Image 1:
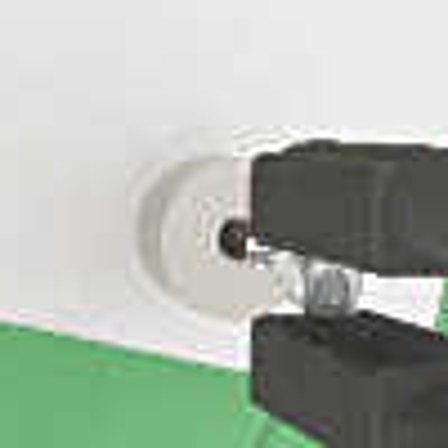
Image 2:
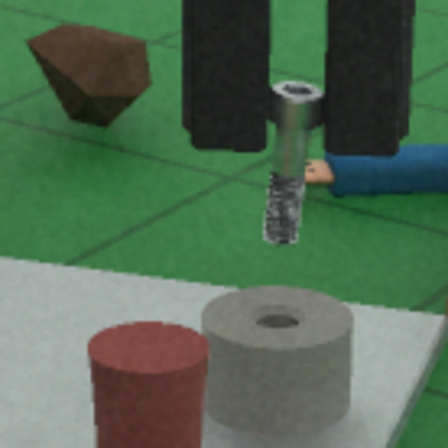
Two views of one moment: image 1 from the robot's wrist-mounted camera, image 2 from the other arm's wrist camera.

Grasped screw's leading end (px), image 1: [264, 249]
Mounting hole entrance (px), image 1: [241, 239]
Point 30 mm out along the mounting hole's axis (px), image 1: [327, 263]
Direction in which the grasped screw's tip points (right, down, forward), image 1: [-0.33, -0.07, 0.94]
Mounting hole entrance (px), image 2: [277, 316]
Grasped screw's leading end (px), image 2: [280, 239]
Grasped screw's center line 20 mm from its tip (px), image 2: [296, 103]
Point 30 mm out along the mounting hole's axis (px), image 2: [282, 115]
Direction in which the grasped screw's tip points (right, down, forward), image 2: [-0.15, 0.90, 0.42]
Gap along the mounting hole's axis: 12 mm
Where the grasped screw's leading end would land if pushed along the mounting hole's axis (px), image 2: [278, 319]
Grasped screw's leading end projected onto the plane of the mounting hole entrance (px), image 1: [232, 240]
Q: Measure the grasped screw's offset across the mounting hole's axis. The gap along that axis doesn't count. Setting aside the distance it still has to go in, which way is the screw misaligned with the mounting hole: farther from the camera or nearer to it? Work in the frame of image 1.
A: Nearer
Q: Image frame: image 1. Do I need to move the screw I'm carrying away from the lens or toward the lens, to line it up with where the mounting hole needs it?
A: I need to move it away from the lens.
